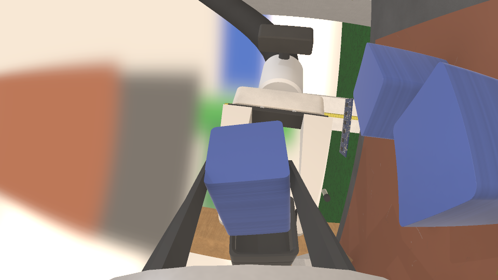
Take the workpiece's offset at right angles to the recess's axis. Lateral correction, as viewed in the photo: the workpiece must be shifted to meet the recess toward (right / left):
Right
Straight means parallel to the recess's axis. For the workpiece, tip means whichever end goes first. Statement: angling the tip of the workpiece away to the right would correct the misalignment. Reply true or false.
false
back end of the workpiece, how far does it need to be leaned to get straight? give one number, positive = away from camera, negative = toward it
-3.2°
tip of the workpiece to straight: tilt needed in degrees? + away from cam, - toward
+3.2°
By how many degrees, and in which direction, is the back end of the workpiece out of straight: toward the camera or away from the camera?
3.2°, away from the camera
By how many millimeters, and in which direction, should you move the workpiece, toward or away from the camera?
3.4 mm toward the camera
